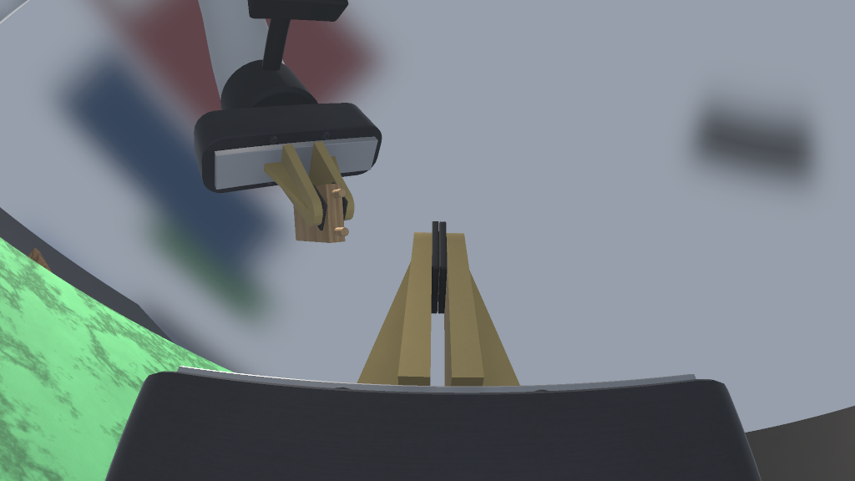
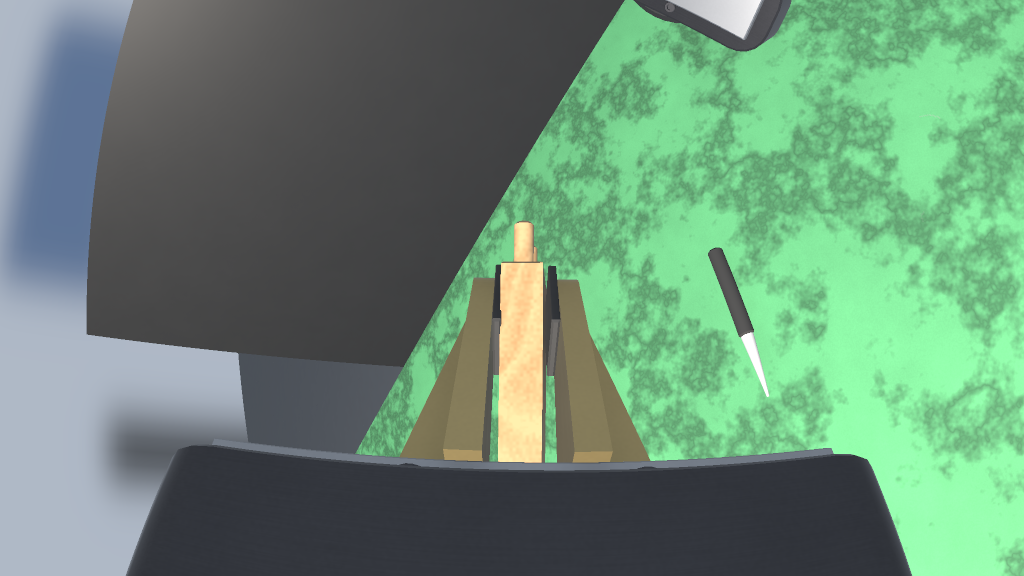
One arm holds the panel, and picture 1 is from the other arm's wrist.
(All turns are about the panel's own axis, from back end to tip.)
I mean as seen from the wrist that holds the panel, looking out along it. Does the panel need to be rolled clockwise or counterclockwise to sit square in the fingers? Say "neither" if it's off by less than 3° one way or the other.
Clockwise
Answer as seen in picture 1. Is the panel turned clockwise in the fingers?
Yes
